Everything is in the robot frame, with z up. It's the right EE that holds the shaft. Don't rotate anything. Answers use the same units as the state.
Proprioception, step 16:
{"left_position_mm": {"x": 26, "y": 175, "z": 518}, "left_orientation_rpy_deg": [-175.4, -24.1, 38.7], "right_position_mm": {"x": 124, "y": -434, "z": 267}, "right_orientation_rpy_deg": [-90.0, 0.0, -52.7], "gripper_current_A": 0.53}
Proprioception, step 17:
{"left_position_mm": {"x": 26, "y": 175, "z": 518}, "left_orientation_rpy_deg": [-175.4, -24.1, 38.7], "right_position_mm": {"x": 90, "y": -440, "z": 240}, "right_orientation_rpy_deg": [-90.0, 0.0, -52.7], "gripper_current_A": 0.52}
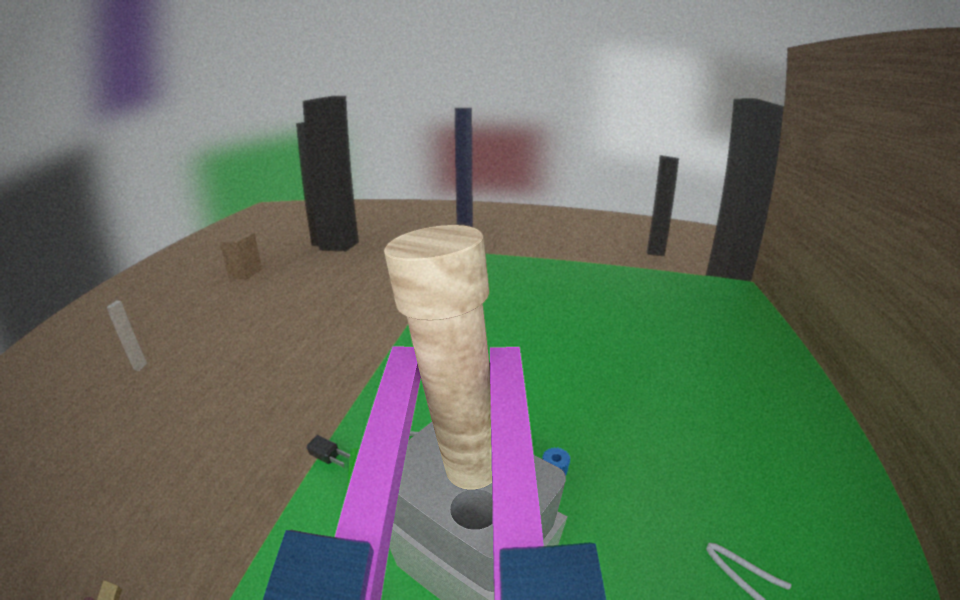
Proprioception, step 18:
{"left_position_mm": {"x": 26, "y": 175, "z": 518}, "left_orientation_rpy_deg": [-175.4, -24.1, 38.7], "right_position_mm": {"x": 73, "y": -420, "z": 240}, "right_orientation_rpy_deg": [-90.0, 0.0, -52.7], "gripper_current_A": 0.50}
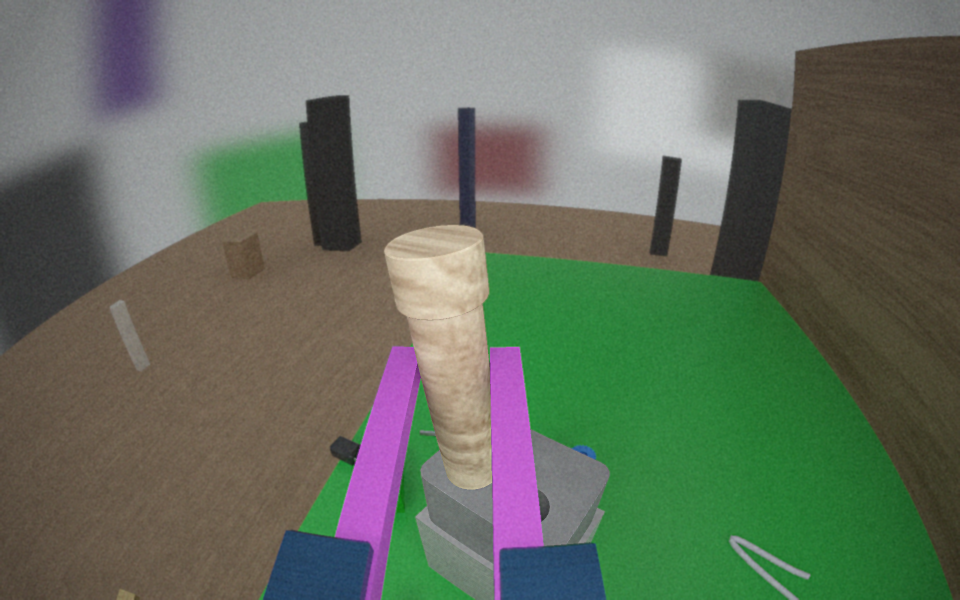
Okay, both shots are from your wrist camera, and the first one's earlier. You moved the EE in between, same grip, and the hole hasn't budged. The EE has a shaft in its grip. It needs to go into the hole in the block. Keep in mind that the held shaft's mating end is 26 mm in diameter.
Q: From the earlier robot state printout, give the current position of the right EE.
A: {"x": 73, "y": -420, "z": 240}
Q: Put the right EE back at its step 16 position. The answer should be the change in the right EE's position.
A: {"x": 51, "y": -14, "z": 27}
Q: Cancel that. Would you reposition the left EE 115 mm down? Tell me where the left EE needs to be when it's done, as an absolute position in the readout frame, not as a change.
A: {"x": 26, "y": 175, "z": 403}
